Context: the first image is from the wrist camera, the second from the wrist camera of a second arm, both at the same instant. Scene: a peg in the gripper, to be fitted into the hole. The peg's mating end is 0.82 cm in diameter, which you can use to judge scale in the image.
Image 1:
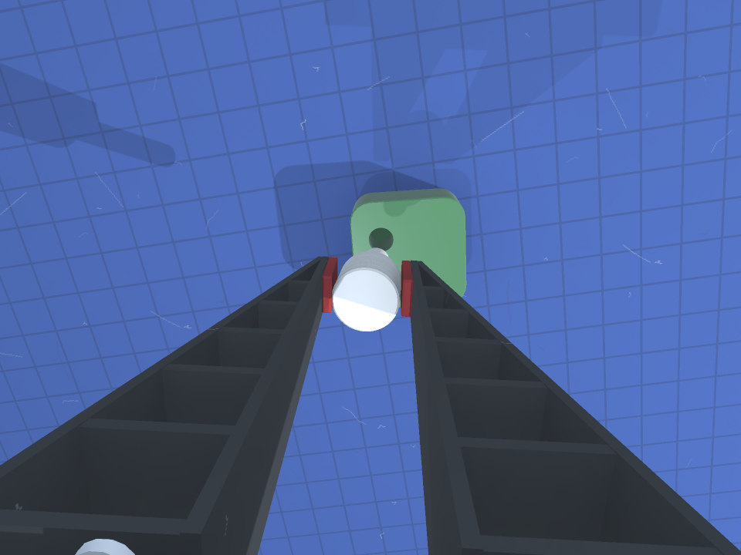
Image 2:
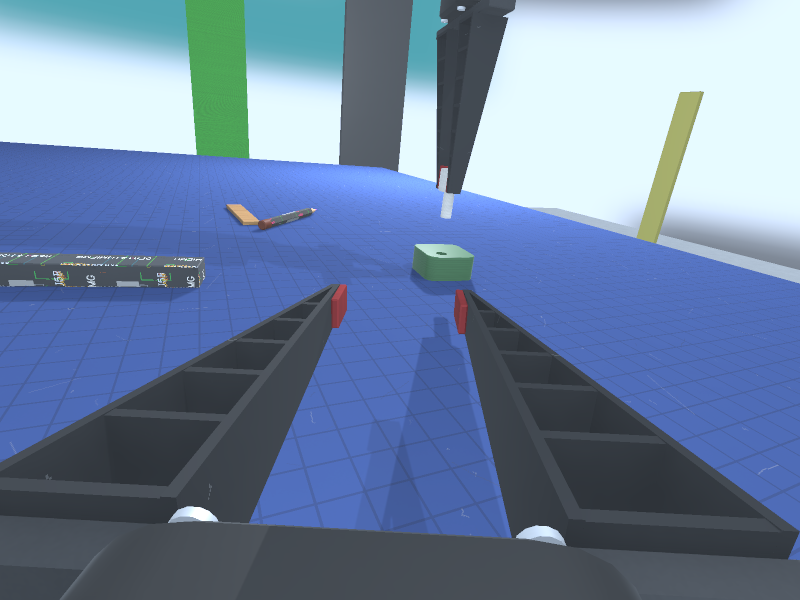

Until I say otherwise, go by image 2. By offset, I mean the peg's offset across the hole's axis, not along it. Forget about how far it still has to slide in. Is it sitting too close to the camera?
Yes
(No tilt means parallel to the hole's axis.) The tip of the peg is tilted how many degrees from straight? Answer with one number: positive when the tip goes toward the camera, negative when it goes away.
-3°
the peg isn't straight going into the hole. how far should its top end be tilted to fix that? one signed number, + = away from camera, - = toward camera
+3°
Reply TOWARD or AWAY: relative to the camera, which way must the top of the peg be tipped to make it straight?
AWAY
